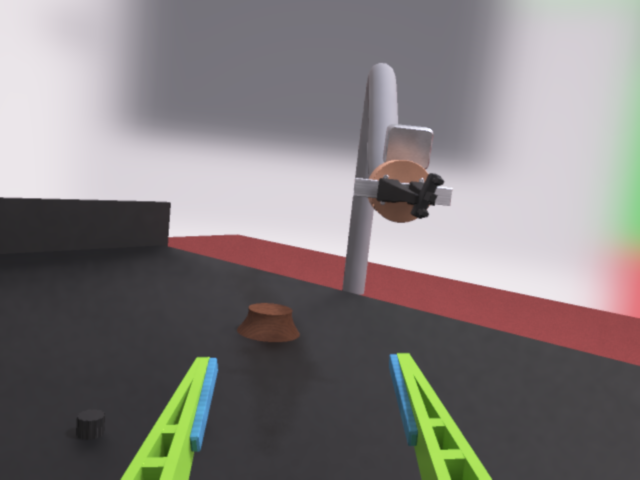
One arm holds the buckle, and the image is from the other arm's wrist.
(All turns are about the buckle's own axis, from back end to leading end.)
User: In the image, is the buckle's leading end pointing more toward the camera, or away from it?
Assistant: toward
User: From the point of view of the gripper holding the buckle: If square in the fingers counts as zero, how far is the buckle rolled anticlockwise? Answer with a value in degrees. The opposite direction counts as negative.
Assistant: 18
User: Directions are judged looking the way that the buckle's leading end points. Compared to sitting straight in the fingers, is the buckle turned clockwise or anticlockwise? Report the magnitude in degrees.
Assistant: anticlockwise, 18°
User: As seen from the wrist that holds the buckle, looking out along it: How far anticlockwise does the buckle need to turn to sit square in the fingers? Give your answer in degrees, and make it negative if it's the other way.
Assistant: -18
